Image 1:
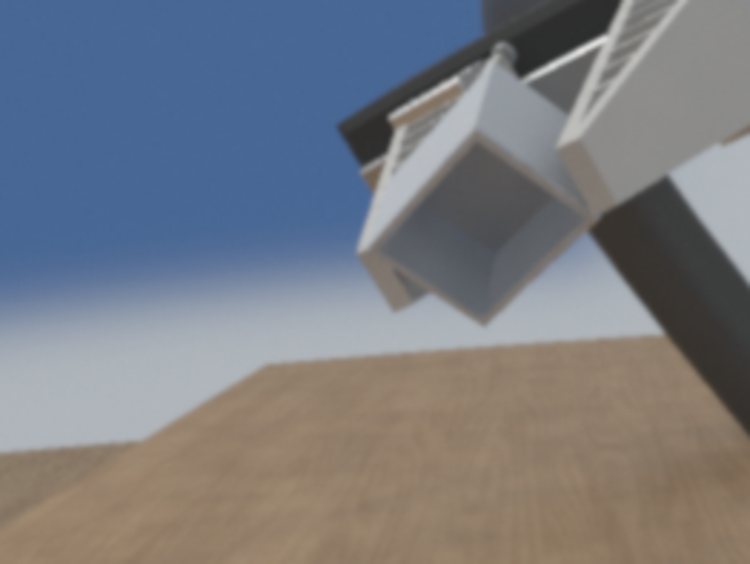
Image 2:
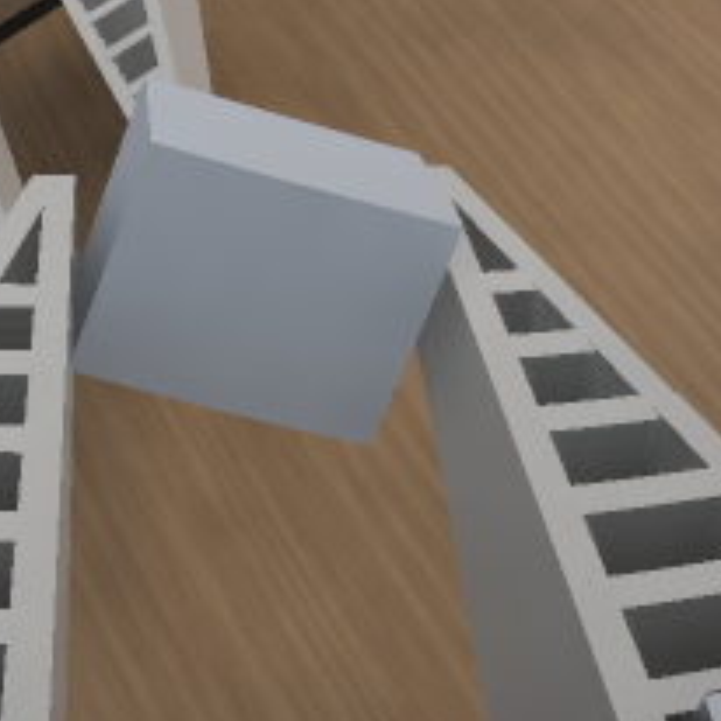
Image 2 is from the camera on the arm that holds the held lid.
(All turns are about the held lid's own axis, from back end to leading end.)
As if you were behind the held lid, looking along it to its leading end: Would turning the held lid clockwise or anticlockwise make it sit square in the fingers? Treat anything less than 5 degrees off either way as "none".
Anticlockwise
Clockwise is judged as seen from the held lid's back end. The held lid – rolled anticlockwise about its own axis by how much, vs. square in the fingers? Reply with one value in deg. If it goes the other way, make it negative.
-18.1
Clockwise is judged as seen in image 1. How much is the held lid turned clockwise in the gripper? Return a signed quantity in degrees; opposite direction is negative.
-18.1
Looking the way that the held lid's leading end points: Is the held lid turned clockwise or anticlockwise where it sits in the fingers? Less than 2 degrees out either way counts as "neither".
Clockwise
